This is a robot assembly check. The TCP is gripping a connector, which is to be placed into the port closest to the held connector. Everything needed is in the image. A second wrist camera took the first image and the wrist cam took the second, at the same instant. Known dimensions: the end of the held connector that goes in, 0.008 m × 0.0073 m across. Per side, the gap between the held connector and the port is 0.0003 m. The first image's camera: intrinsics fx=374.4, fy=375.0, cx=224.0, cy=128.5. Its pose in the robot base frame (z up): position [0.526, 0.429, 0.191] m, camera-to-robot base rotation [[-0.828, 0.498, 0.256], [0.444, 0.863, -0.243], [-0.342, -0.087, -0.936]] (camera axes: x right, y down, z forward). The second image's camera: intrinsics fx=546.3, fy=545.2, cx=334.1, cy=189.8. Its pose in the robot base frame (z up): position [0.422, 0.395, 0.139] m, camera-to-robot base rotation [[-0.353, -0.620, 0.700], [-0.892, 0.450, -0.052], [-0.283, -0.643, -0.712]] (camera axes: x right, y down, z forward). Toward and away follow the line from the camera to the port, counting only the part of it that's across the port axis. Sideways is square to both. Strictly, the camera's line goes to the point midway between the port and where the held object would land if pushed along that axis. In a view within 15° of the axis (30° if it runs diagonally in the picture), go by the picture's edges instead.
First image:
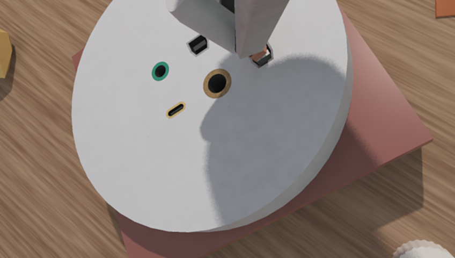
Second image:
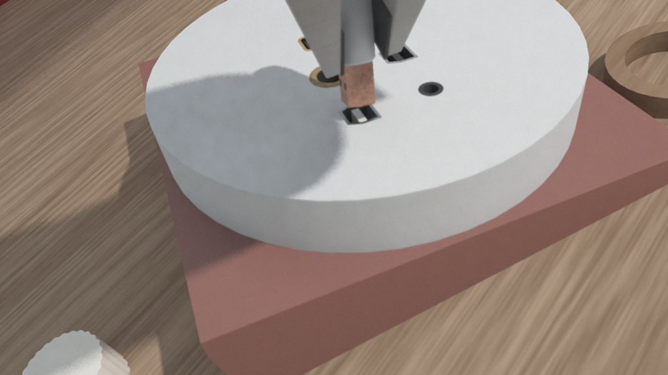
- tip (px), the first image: [258, 51]
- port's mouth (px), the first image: [261, 54]
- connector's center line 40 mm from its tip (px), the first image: [189, 5]
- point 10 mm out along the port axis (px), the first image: [252, 44]
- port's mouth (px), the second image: [358, 113]
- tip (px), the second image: [357, 102]
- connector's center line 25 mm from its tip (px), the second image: [349, 7]
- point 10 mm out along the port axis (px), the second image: [355, 82]
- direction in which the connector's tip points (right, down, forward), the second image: [0.10, 0.86, 0.50]
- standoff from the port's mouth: 3.7 mm
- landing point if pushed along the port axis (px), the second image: [358, 113]
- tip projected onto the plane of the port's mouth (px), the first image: [261, 54]
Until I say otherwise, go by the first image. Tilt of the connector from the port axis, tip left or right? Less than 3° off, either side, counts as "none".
right
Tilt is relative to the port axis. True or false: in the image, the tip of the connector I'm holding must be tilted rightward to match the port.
False
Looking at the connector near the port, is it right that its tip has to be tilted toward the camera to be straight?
No
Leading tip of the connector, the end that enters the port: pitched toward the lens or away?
Toward the lens
